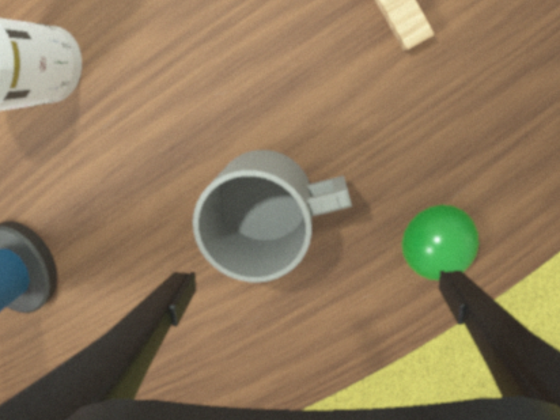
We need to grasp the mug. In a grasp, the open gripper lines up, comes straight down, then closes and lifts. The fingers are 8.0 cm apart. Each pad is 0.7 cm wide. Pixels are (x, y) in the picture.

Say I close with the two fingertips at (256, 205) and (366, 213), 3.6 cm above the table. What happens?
It's held firmly, and lifts cleanly.
